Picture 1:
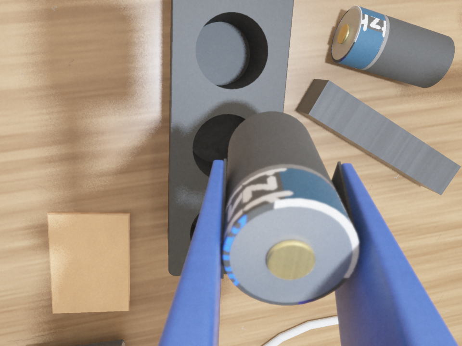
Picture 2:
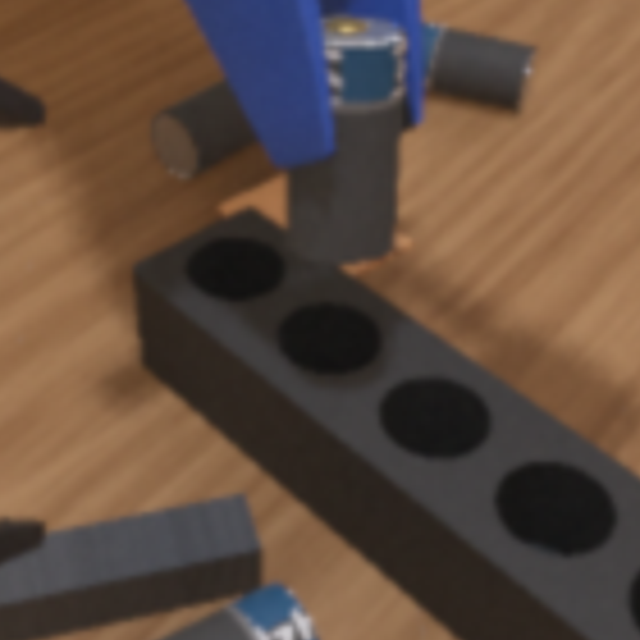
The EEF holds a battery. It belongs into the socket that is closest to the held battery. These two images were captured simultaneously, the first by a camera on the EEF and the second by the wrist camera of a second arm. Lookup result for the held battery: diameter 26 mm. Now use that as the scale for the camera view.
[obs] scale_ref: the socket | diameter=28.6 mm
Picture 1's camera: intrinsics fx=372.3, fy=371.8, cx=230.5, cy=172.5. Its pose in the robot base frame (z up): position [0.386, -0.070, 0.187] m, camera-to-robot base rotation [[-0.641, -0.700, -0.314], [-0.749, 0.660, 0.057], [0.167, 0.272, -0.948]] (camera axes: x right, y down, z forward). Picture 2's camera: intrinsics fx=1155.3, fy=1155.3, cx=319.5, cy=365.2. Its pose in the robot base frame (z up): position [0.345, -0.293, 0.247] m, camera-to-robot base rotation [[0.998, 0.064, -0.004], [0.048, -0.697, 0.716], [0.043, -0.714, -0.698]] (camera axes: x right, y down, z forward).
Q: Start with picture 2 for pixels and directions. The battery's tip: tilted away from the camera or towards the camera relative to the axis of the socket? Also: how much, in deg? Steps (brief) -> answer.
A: If it were straight, the battery would be seen about 52° from end-on
It's seen about 67° from end-on
Its rear end leans 67 - 52 = 15° away from the camera, so its tip points towards the camera
Answer: 15 degrees towards

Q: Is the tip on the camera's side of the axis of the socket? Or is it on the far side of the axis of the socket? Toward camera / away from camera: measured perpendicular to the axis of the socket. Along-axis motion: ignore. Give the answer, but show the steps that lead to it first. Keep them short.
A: Picture 2: tip at [340, 243], socket at [329, 337]
Picture 1: tip at [270, 151], socket at [227, 148]
Let g be the gap along the axis, d the offset away from picture 2's camera, and s the offset to the right in picture 2
s ≈ 1.1 mm
In picture 2 it looks 22.3 mm out along the axis: 0.73 g + 0.68 d = 22.3
In picture 1 it looks 10.2 mm across the axis (right is positive): -1.0 d - 0.08 s = 10.2
Solving: g = 40.1 mm, d = -10.3 mm
Answer: Camera's side

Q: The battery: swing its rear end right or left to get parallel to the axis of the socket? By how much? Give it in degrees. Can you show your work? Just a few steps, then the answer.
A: Tip at [340, 243]
50 mm back along its center line: [346, 28]
If it were straight, that would be at [353, 52]
The difference has a component of 8.8 px left
At about 4.74 px/mm, that's 8.8 / 4.74 = 1.9 mm
Its rear end leans asin(1.9 / 50) = 2° that way, so its tip points right
Answer: 2 degrees right
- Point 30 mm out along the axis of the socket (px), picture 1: [241, 167]
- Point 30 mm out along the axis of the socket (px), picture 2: [335, 249]
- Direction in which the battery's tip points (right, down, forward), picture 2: [-0.02, 0.88, 0.48]
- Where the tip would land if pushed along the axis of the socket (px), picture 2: [331, 364]
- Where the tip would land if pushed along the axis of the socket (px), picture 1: [244, 130]

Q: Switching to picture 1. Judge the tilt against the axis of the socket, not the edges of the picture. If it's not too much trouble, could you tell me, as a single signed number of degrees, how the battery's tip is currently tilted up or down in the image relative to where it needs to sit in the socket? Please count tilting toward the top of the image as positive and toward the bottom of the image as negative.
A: +11°

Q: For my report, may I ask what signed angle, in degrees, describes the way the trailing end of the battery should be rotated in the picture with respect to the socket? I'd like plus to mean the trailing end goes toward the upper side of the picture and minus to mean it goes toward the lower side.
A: +11°
